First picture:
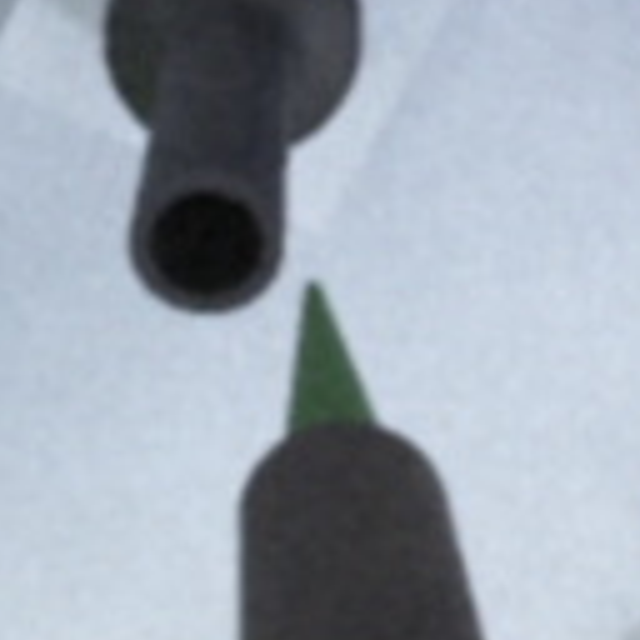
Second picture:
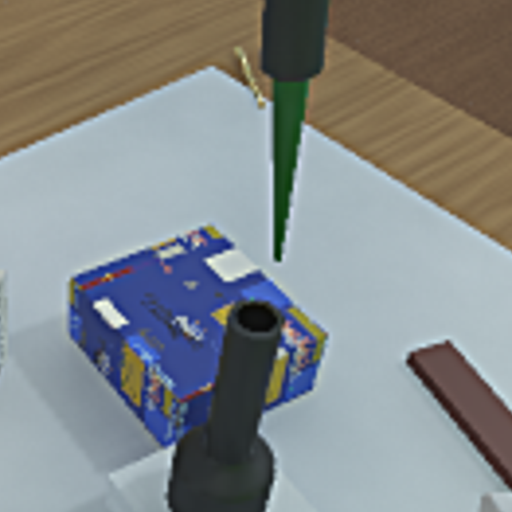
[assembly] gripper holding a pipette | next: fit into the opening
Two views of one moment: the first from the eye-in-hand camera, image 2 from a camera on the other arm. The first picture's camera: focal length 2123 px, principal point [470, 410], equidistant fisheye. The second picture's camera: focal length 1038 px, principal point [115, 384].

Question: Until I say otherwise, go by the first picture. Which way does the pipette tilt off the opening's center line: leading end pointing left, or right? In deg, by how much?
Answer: Left, 2°

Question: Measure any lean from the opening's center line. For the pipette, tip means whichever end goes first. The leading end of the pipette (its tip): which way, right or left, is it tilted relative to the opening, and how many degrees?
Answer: Left, 2°

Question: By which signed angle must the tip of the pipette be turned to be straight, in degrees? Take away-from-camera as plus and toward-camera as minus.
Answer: -8°

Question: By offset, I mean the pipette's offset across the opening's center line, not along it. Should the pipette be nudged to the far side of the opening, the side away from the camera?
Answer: Yes

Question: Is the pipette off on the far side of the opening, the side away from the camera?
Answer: No
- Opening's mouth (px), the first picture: [206, 243]
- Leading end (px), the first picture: [313, 290]
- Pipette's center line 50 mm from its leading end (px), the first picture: [341, 507]
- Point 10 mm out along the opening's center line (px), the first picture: [200, 288]
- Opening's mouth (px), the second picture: [256, 318]
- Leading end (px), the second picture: [277, 260]
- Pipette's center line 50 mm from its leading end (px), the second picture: [291, 75]
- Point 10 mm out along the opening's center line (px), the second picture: [262, 289]
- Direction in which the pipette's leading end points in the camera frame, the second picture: [0.04, 0.75, 0.66]
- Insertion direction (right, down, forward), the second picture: [-0.06, 0.67, 0.74]
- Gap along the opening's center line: 12.2 mm
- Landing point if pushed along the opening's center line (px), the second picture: [269, 294]
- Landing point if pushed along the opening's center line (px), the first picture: [313, 235]
